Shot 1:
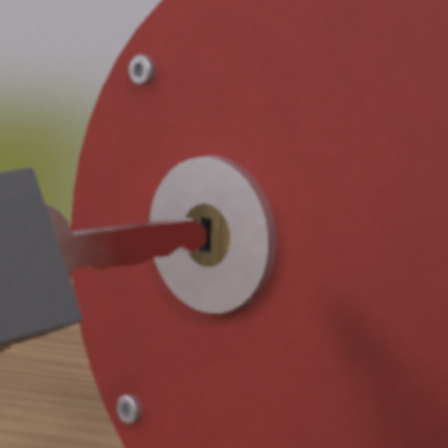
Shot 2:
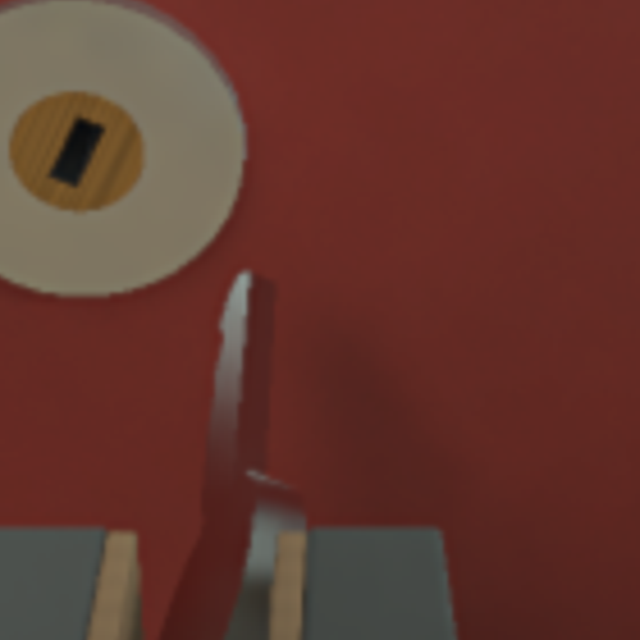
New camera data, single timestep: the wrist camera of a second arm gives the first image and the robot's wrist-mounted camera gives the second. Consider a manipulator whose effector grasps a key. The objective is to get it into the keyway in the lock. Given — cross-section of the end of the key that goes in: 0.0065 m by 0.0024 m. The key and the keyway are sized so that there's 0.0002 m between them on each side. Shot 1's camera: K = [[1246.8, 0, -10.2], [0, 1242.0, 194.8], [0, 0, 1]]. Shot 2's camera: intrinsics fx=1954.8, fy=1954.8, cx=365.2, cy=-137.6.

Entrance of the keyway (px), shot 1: (205, 235)
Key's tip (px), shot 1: (200, 235)
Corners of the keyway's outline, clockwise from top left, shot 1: (201, 216), (212, 218), (210, 254), (199, 251)
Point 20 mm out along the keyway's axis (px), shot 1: (132, 246)
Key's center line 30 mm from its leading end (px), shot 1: (72, 253)
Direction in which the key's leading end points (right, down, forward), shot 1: [0.79, -0.08, 0.61]
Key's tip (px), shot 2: (248, 289)
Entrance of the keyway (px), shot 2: (77, 151)
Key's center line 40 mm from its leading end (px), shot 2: (221, 621)
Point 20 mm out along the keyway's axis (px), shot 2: (47, 266)
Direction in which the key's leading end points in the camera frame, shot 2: [-0.01, -0.33, 0.94]
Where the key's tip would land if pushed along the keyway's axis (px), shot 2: (256, 176)
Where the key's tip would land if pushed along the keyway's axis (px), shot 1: (272, 224)
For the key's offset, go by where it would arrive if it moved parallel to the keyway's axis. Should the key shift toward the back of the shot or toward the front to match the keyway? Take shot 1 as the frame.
Toward the back
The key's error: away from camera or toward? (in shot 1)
Toward the camera.
